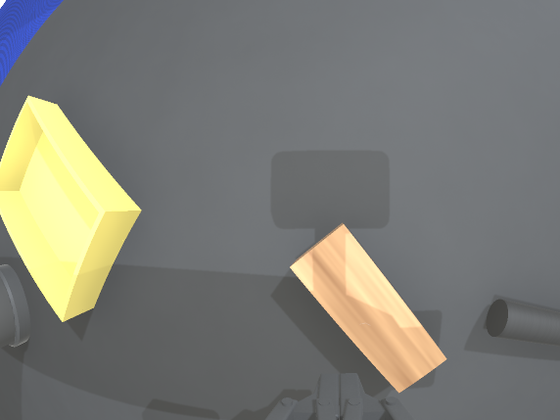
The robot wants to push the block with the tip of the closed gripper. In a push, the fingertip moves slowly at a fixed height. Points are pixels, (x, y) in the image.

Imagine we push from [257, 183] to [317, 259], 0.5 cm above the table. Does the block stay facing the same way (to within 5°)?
Yes.
